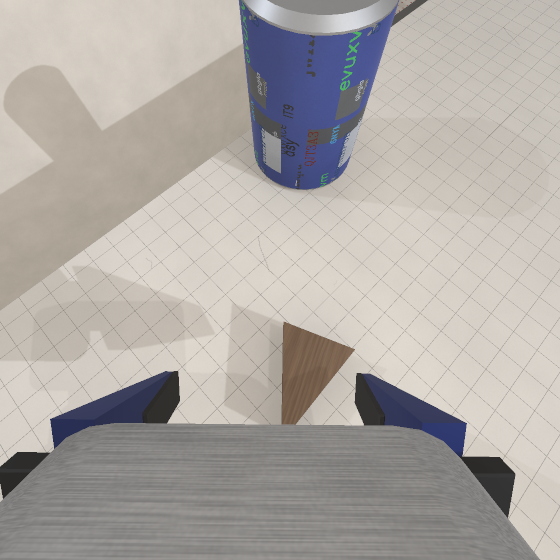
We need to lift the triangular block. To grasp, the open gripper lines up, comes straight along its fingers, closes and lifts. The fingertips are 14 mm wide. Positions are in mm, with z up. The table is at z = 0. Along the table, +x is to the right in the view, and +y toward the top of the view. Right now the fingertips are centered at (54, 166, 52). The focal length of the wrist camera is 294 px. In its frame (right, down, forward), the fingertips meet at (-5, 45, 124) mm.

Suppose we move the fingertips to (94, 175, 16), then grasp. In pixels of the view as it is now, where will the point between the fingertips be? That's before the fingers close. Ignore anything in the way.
(343, 369)

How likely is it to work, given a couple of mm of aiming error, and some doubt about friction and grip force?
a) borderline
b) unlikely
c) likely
a

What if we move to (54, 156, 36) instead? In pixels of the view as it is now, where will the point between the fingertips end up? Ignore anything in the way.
(268, 409)

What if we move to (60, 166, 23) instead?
(281, 386)

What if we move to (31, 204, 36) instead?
(226, 308)

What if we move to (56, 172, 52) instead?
(272, 370)
